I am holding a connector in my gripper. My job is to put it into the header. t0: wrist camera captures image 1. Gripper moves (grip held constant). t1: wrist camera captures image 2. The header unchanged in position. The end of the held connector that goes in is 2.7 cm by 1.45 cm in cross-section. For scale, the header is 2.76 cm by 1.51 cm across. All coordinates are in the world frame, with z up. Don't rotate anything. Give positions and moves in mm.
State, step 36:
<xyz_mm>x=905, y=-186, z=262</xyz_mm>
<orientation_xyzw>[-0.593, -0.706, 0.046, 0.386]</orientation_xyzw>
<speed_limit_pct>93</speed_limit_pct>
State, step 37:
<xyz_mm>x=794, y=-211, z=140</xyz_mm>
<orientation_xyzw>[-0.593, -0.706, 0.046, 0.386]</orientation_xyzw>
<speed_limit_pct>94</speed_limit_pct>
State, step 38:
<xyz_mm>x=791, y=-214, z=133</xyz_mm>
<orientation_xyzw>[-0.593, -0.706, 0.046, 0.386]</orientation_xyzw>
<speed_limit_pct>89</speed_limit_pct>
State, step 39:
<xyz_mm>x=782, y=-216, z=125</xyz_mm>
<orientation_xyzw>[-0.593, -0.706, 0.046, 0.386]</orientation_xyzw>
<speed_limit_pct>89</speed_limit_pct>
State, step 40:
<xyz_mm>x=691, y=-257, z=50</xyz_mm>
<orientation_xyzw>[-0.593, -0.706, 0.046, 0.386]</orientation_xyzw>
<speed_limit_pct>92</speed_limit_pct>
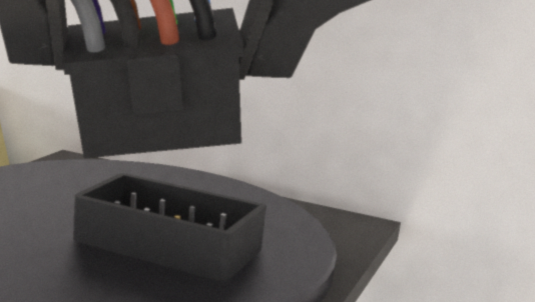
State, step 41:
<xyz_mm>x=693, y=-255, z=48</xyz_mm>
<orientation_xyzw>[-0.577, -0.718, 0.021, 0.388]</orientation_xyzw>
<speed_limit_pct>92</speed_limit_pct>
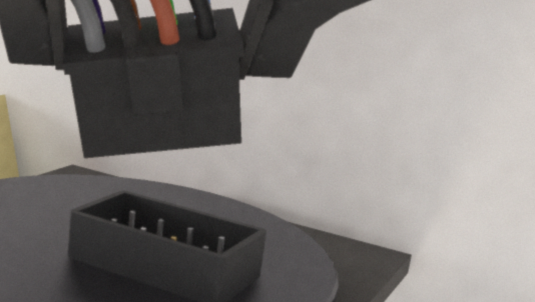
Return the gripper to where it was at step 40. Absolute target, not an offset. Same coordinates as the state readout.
x=691, y=-257, z=50
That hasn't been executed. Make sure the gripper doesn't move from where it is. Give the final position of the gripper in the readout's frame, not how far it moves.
x=693, y=-255, z=48
